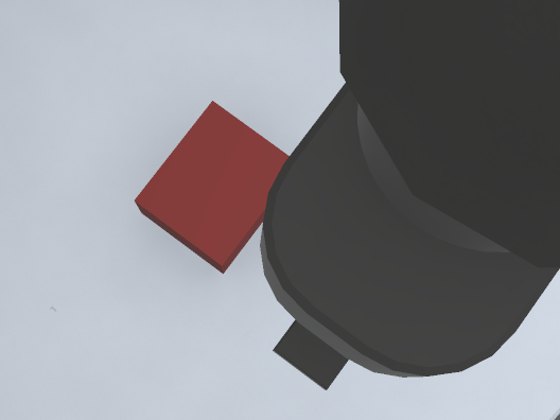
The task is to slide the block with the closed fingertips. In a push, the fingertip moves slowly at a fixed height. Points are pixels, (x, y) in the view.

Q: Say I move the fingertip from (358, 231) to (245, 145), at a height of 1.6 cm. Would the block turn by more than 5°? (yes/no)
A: yes
